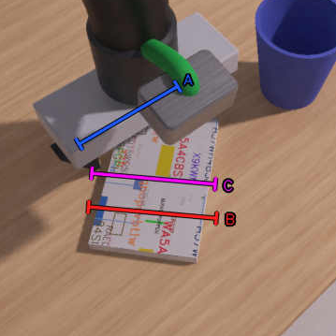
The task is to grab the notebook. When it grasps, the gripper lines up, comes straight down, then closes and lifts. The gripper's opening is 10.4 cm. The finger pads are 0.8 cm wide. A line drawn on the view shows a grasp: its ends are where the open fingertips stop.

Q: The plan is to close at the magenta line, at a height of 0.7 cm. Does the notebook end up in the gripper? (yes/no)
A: yes
